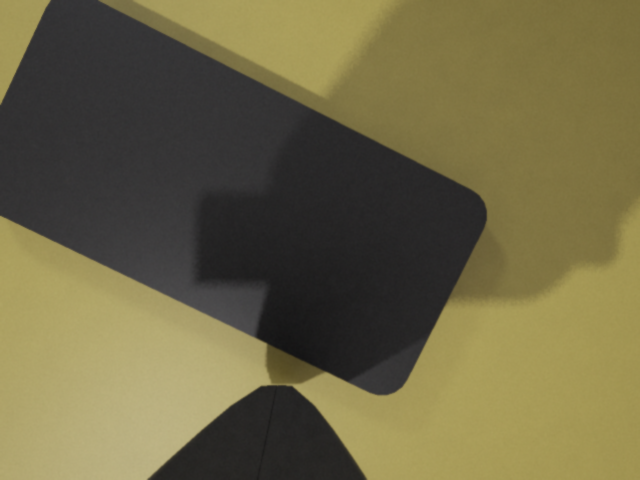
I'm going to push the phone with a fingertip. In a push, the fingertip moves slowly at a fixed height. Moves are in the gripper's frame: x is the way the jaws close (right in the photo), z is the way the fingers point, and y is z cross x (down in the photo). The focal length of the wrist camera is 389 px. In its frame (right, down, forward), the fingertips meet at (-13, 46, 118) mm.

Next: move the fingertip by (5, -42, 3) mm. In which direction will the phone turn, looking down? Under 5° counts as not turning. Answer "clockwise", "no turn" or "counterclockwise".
counterclockwise
